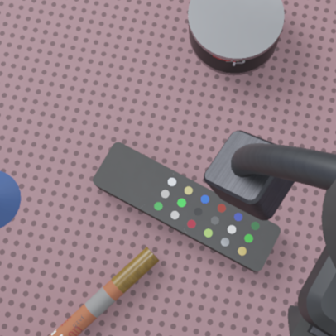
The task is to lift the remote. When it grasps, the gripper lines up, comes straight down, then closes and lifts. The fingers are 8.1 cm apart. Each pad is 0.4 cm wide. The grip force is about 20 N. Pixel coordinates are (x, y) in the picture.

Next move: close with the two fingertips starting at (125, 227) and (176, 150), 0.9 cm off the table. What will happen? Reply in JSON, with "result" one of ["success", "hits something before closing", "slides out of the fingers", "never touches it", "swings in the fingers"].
{"result": "success"}
